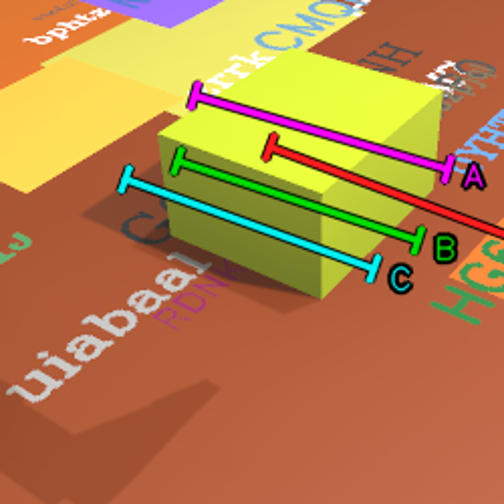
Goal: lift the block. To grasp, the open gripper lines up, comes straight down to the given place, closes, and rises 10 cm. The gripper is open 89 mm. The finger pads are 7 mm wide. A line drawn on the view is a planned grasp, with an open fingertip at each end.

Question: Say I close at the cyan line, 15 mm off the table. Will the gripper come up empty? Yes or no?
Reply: No
